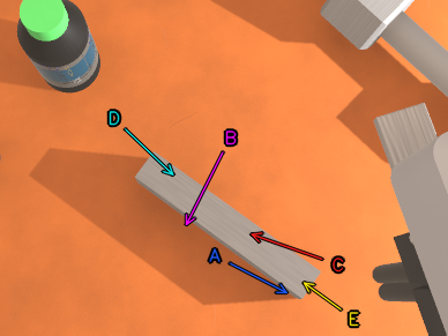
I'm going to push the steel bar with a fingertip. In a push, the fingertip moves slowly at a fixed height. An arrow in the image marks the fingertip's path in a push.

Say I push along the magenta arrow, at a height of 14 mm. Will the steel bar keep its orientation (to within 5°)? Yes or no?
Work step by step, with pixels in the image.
The push goes from (222, 152) to (186, 224).
In the image, it goes mostly down.
The center of mass is at (226, 225).
The push's line passes left of the center of mass.
Pushing down, left of the center of mass, turns it counterclockwise.
Answer: No
